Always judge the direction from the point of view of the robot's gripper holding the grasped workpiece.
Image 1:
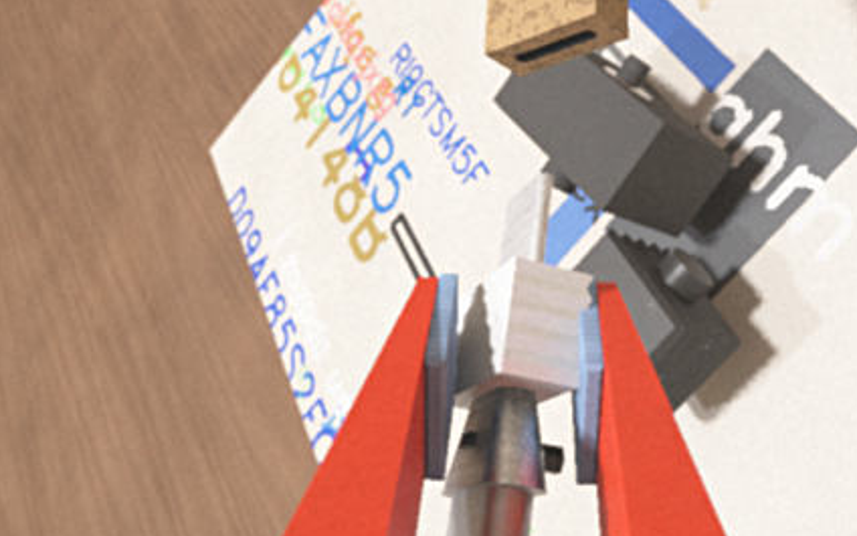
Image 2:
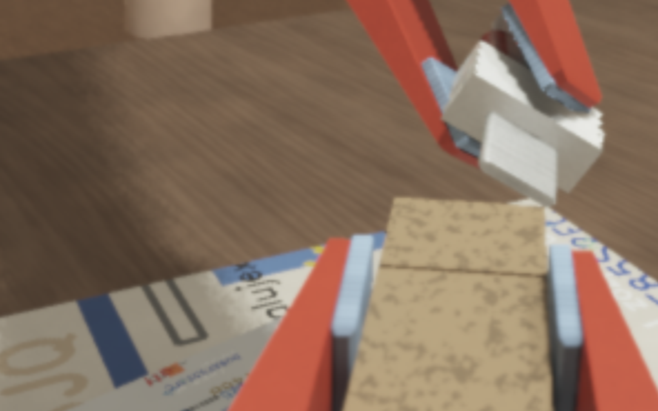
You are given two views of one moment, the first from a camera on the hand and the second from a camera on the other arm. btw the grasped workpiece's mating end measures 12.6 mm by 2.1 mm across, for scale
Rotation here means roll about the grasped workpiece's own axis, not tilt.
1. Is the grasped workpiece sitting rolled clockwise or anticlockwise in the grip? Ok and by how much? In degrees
21° clockwise
